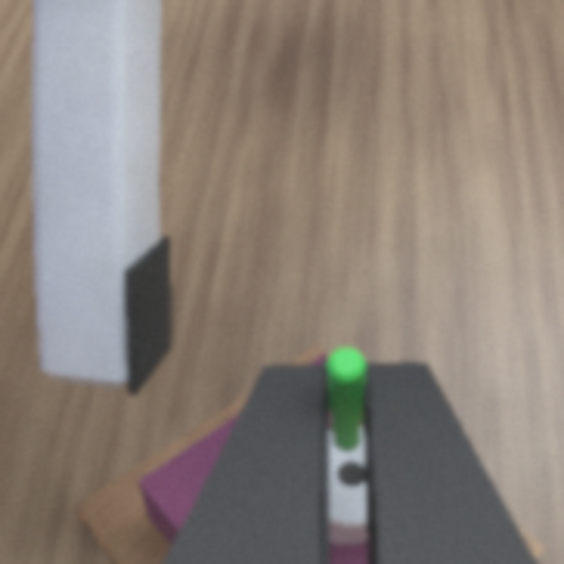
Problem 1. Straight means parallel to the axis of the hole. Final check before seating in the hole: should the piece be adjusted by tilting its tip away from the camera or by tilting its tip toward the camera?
It should be adjusted by tilting its tip 9° toward the camera.

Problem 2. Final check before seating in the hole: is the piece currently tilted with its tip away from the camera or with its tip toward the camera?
It is tilted with its tip 9° away from the camera.

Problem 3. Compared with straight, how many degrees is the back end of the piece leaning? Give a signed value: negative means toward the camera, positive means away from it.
-9°

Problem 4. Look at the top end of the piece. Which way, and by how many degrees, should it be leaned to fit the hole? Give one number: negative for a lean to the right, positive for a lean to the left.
-4°

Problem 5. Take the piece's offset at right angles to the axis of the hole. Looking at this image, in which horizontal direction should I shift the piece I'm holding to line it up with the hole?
To the right.
